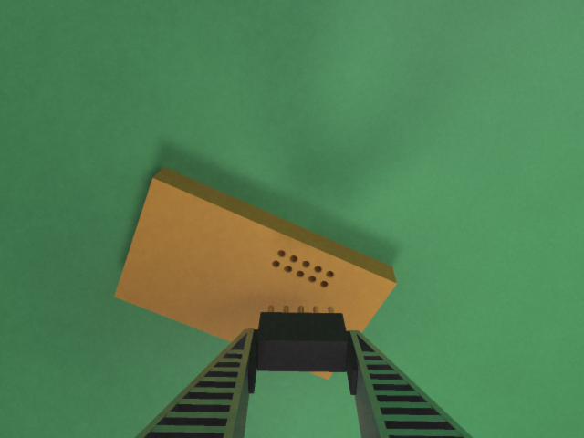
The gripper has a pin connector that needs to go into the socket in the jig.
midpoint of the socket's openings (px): (303, 269)
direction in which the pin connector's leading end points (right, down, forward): [0.00, -0.31, 0.95]
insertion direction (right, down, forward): [0.07, -0.45, 0.89]
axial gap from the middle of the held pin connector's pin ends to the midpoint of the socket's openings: 19.8 mm
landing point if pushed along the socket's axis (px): (303, 281)
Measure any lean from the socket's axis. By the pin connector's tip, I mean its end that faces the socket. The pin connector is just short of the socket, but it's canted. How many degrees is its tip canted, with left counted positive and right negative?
+3°
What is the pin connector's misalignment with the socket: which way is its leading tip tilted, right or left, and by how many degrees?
Left, 3 degrees
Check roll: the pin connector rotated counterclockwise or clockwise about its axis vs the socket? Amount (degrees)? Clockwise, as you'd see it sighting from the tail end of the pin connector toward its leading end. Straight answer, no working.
24 degrees counterclockwise
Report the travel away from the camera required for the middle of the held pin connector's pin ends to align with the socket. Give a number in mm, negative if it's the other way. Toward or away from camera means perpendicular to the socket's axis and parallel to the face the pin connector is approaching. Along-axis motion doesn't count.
-5.4
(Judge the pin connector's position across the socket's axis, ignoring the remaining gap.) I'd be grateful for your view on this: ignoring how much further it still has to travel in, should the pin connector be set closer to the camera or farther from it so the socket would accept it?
closer
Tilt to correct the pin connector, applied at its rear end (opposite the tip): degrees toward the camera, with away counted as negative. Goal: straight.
-9°
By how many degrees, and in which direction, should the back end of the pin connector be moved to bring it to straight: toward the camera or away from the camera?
9°, away from the camera
